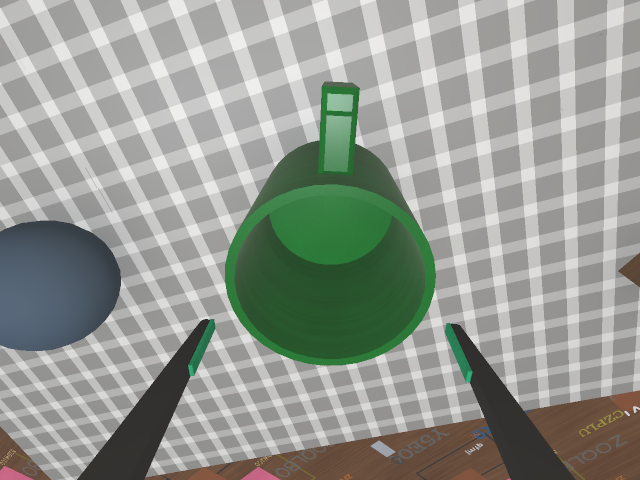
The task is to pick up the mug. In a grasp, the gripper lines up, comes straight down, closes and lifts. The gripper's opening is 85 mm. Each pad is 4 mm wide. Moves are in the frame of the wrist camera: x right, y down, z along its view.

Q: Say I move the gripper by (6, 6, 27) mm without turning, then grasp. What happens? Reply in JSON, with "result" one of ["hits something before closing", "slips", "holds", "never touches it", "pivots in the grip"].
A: {"result": "slips"}

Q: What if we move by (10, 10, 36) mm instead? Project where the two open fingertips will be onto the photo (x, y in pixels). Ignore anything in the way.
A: (258, 326) and (440, 329)

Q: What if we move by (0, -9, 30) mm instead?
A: (234, 287) and (422, 290)
